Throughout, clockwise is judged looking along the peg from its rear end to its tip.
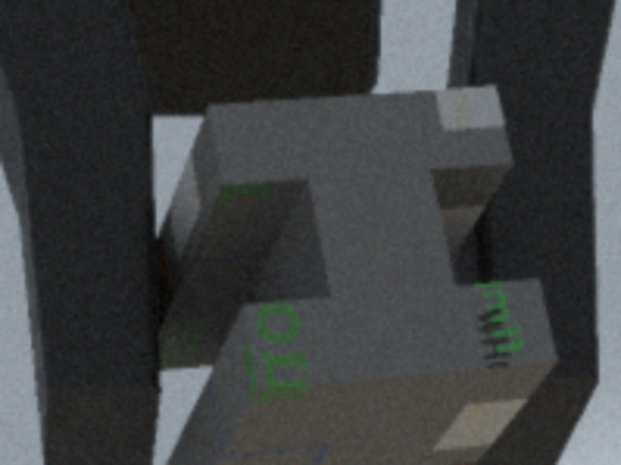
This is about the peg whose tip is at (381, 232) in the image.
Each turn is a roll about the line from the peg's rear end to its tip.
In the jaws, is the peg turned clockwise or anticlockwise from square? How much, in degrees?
clockwise, 7°

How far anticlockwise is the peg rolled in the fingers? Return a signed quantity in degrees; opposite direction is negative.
-7
